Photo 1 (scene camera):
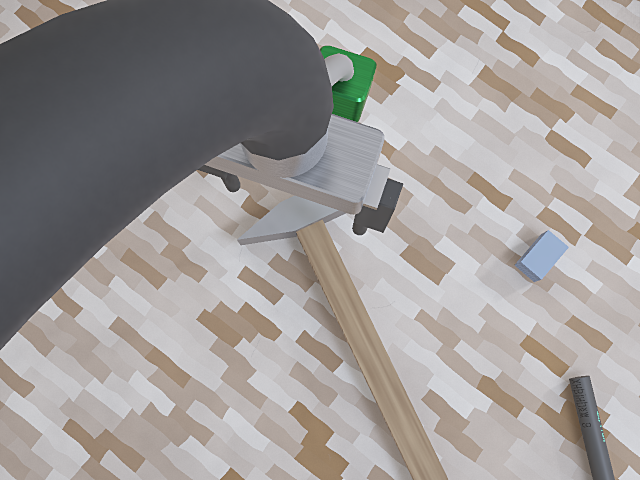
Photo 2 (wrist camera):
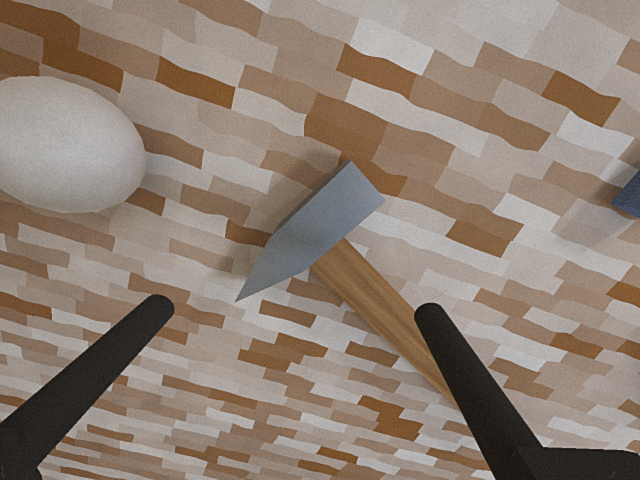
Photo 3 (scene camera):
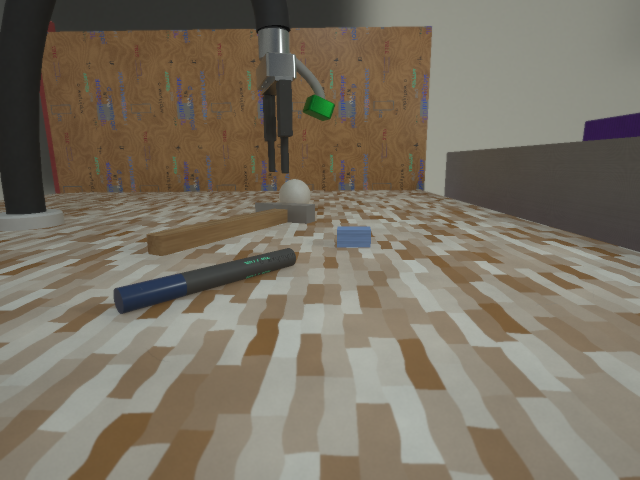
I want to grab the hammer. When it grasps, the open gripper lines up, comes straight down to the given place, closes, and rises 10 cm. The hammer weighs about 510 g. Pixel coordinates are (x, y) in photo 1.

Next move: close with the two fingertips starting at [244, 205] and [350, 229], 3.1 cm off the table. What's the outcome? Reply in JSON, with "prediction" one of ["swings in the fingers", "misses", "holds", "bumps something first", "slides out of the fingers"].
{"prediction": "misses"}
